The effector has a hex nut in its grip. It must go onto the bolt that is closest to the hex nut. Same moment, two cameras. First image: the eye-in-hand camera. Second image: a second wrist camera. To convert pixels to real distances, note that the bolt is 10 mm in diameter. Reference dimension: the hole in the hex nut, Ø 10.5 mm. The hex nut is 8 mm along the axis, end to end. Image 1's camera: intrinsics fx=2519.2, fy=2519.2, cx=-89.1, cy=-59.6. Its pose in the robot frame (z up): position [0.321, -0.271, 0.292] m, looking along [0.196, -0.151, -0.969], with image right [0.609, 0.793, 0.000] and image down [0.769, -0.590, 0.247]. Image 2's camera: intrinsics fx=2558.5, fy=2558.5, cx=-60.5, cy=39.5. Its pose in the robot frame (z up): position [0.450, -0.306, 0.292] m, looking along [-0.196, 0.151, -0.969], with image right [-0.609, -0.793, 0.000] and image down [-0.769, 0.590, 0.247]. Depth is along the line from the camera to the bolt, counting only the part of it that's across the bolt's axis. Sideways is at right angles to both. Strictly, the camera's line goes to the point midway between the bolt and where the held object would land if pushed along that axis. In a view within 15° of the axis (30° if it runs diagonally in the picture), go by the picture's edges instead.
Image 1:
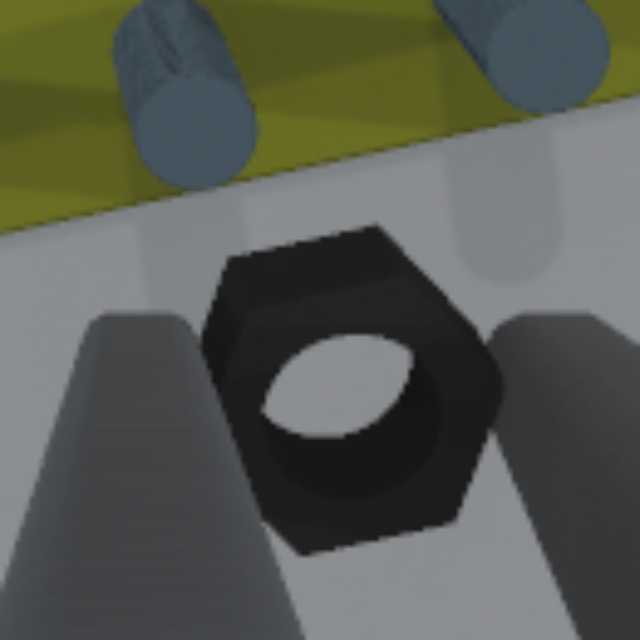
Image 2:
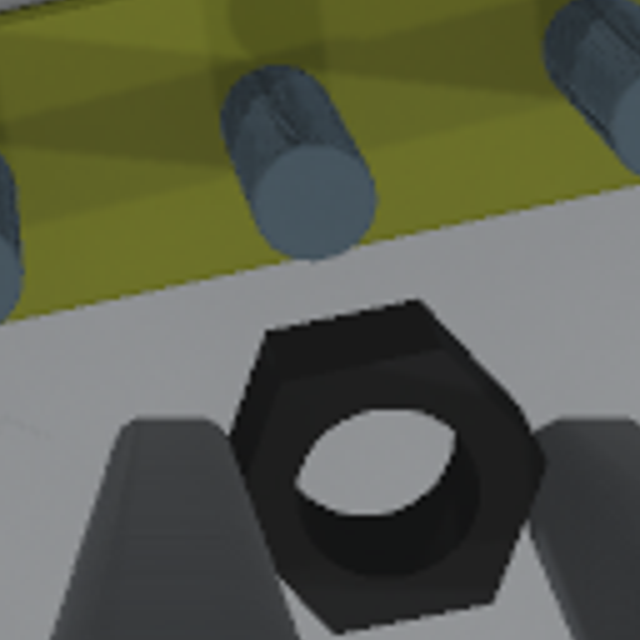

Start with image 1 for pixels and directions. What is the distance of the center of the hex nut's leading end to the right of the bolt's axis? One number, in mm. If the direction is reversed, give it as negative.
3.1
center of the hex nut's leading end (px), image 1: [326, 358]
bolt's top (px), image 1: [196, 134]
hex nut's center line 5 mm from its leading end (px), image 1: [341, 392]
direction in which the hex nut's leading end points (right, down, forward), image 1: [-0.02, -0.25, 0.97]
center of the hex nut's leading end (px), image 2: [366, 435]
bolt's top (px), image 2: [314, 202]
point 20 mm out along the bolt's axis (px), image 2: [356, 292]
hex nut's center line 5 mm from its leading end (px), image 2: [379, 469]
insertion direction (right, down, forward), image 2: [0.00, -0.25, 0.97]
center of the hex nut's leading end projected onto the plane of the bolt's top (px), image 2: [274, 208]
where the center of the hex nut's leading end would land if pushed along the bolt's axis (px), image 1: [236, 128]
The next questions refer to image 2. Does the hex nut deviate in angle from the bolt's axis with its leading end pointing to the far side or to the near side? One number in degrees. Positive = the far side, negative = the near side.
0
